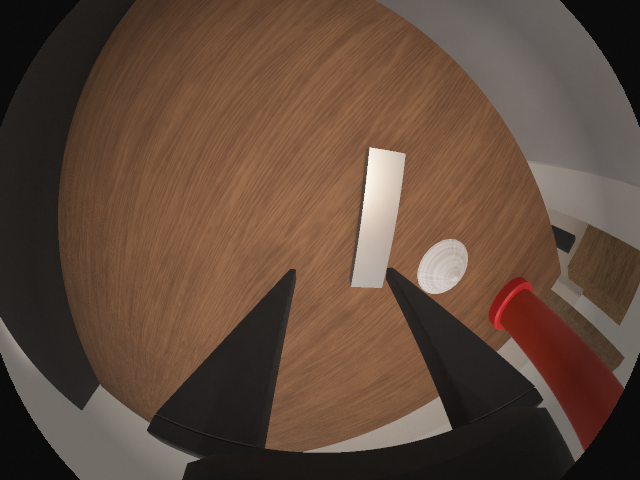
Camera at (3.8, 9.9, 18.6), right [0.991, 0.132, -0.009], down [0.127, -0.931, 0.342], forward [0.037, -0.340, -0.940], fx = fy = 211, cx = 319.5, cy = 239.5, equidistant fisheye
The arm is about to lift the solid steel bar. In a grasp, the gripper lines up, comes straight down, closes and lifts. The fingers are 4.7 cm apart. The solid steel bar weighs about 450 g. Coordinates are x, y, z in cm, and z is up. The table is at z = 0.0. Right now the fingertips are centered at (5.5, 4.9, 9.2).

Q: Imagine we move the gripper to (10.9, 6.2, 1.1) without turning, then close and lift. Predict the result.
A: A finger hits the solid steel bar on the way in.

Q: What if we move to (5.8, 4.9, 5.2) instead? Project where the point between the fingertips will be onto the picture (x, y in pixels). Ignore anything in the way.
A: (340, 245)

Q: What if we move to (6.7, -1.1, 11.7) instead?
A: (345, 381)
